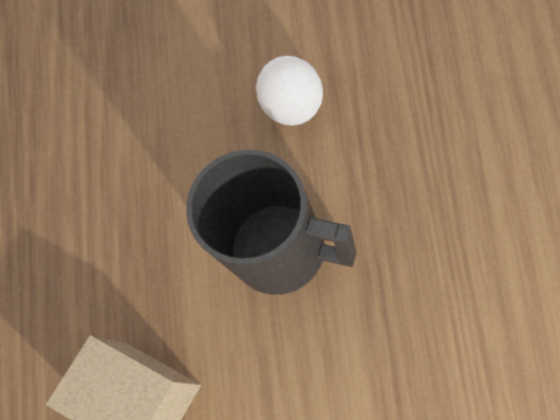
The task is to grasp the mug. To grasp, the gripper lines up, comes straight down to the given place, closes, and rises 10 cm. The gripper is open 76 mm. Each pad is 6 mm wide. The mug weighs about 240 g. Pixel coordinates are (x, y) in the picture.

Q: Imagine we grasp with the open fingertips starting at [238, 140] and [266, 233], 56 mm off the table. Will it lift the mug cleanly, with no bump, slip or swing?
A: Yes.
